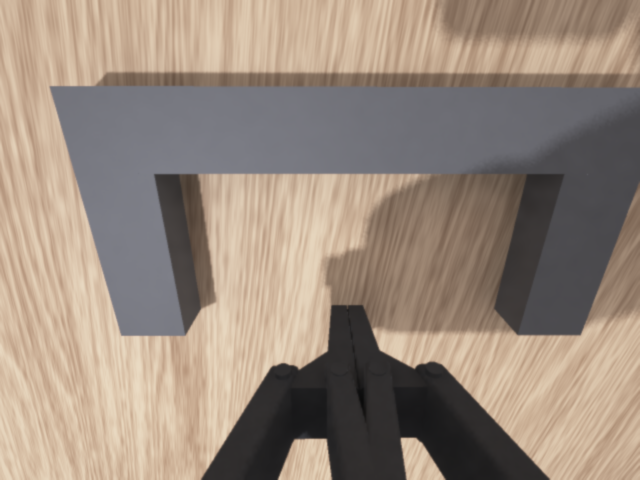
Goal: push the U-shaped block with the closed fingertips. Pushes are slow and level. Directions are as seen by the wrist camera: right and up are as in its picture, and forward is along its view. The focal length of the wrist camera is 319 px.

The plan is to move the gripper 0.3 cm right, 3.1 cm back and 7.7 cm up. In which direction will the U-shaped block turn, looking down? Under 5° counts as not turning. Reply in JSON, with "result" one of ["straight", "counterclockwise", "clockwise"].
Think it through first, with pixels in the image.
The push goes from (346, 326) to (366, 84).
In the image, it goes mostly up.
The center of mass is at (355, 185).
The push's line passes through the center of mass.
Pushing up, through the center of mass, slides it with almost no turn.
Answer: {"result": "straight"}

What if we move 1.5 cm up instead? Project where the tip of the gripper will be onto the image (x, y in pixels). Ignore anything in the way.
(346, 287)

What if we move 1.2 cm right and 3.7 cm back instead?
(403, 364)

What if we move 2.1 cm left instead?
(291, 326)
